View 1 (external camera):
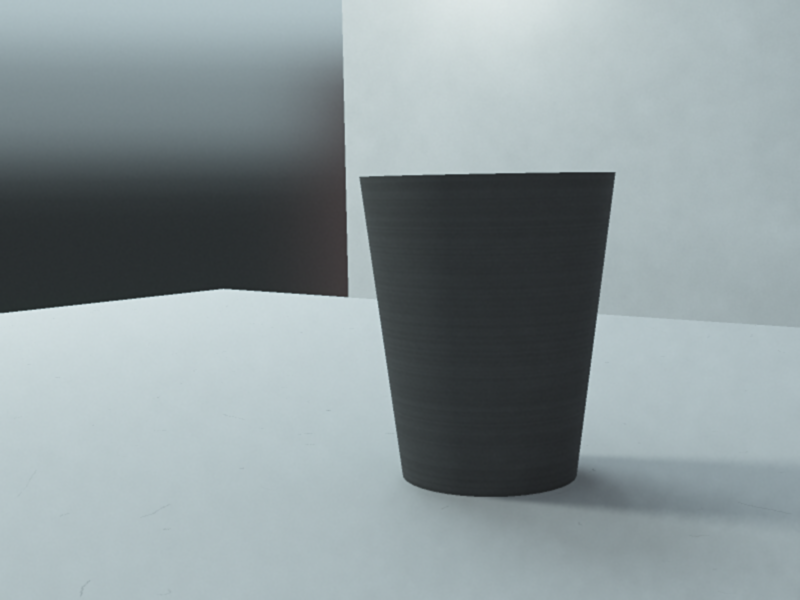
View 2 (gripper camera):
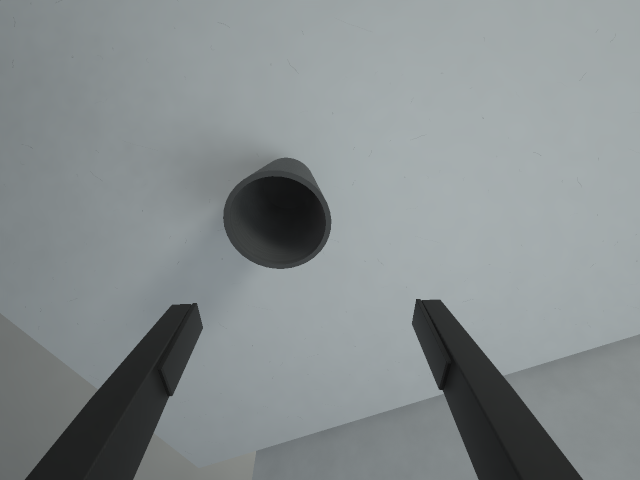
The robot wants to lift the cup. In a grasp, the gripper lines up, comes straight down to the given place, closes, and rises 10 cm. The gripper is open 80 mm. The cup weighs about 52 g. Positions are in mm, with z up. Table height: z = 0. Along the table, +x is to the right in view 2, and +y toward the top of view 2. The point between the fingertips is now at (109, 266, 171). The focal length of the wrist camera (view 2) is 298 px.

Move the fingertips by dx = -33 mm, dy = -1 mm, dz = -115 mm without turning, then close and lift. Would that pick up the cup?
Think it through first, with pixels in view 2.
Open fingertips: (208, 206) and (320, 205)
Their height above the table: 56 mm
Way in: a finger hits the cup at (323, 211).
Answer: No.
